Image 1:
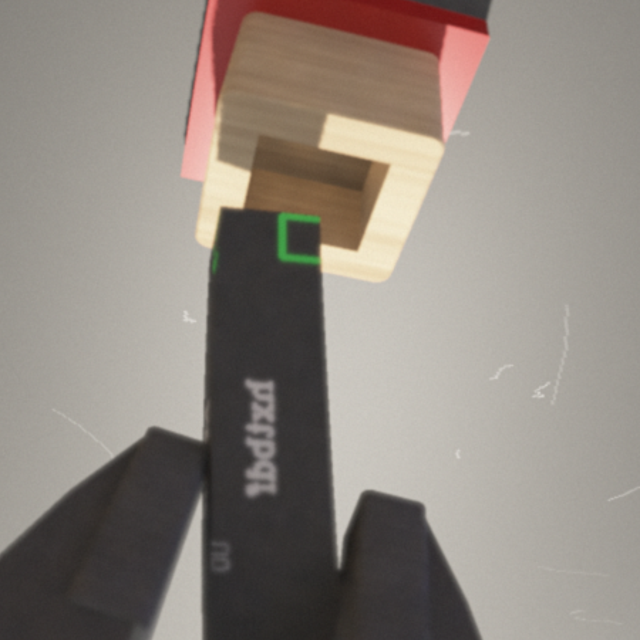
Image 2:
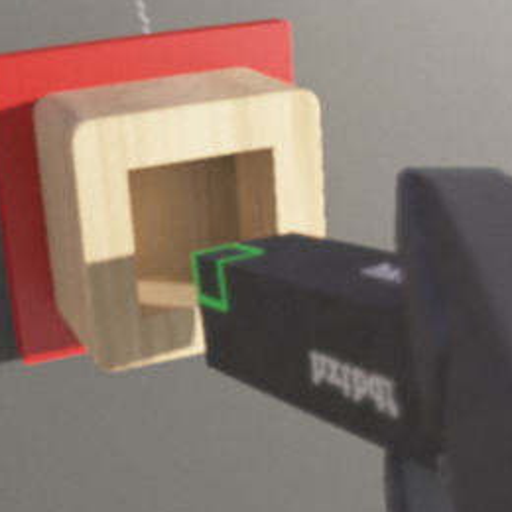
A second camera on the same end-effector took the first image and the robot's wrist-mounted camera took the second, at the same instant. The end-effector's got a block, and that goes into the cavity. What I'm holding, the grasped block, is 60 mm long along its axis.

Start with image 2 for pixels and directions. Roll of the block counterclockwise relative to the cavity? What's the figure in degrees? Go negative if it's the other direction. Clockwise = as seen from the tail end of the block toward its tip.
0
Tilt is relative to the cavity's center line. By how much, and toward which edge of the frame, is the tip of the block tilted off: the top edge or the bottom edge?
8° toward the bottom edge
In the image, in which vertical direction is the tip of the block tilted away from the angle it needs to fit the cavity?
Down
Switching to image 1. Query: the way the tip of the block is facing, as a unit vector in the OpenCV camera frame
[-0.07, -0.78, 0.62]
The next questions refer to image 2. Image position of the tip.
(248, 297)
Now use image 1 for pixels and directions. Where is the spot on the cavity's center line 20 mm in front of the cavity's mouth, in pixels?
(299, 295)
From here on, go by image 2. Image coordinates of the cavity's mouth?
(207, 231)
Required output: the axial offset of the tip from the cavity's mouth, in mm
9 mm
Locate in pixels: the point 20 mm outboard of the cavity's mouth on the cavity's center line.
(267, 278)
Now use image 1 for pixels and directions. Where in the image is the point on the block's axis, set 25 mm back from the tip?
(262, 393)
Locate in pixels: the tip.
(262, 238)
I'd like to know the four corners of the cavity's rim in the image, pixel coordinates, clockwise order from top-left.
(258, 134), (391, 163), (358, 252), (238, 227)
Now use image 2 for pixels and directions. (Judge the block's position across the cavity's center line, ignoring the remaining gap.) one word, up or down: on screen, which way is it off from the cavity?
down
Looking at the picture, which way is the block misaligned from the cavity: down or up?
Down
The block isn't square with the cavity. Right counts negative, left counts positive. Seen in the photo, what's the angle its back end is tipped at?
-6°
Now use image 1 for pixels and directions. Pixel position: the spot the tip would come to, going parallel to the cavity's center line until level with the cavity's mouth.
(269, 195)
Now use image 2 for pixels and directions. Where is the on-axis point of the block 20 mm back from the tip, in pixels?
(334, 325)
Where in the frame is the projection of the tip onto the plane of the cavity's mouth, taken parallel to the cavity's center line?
(222, 275)
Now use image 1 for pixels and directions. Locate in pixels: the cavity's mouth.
(311, 196)
